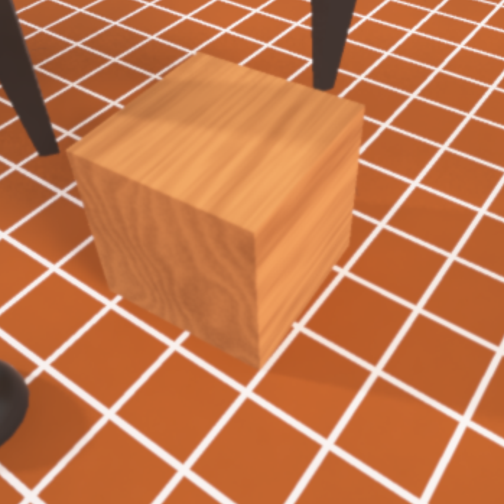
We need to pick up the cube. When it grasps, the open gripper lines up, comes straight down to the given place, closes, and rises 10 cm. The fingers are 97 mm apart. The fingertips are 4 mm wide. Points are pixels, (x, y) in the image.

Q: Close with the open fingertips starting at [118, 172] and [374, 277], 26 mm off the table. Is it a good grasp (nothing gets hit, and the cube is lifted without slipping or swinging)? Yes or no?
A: Yes
